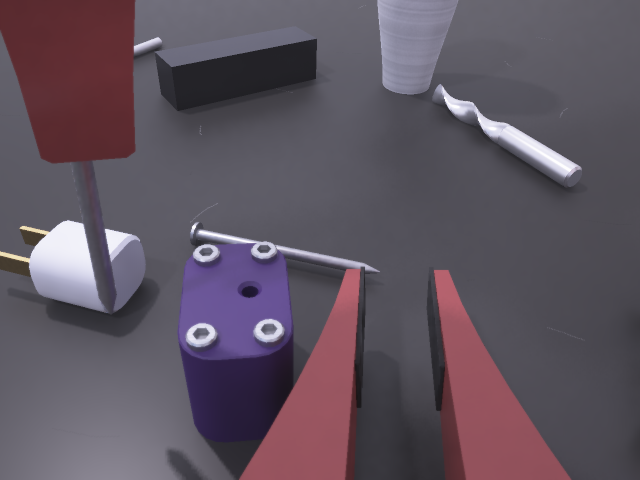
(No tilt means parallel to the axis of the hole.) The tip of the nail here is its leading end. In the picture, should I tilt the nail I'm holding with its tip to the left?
No
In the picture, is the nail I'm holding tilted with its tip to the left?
Yes
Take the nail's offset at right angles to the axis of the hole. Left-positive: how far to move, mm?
-31.3 mm
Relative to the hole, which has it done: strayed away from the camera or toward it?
toward
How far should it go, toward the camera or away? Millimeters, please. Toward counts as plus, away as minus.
-0.8 mm
